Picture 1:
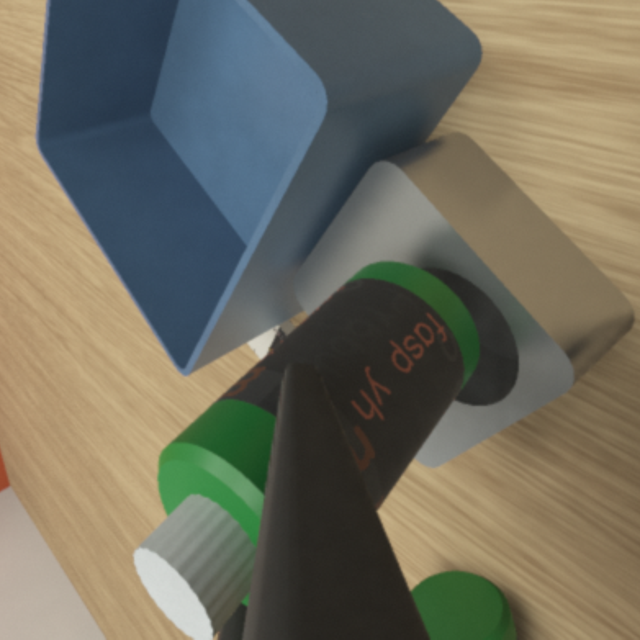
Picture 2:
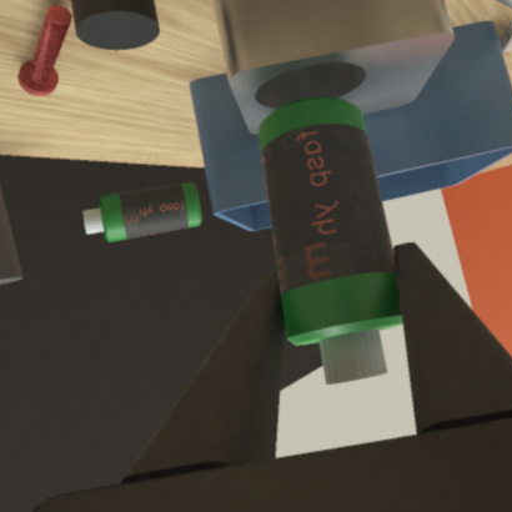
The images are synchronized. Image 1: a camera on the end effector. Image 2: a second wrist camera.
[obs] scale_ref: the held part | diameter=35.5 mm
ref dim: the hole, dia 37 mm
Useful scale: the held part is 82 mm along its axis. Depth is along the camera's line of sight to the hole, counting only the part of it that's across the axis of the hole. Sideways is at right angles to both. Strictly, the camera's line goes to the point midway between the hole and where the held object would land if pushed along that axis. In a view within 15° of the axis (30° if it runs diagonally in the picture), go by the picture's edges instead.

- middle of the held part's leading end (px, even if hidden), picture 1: (411, 321)
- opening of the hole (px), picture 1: (449, 337)
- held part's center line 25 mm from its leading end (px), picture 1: (358, 382)
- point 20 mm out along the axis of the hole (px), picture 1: (398, 373)
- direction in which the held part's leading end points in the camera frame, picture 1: [0.62, -0.39, 0.68]
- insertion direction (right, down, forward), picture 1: [0.76, -0.29, 0.58]
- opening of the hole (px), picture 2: (311, 87)
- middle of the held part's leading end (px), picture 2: (310, 120)
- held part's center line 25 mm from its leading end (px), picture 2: (322, 190)
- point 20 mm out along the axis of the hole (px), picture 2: (324, 146)
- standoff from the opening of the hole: 9 mm
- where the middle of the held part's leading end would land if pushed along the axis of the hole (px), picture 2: (304, 96)
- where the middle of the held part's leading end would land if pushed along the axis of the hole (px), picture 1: (433, 307)
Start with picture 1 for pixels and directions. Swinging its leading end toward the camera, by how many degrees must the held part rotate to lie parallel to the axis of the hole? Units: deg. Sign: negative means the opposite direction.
4.0
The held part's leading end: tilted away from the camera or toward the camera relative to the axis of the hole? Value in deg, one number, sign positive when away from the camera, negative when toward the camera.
4.0
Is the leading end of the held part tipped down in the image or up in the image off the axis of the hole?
up
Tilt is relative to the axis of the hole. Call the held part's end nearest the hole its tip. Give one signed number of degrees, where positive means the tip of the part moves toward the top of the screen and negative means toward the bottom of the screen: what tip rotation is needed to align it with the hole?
-10.4
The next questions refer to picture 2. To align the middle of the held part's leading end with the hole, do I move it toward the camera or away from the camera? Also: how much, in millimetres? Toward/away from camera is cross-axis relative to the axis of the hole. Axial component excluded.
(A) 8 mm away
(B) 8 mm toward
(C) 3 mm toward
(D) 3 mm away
B
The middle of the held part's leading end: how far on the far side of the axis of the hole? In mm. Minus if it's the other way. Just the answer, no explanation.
8
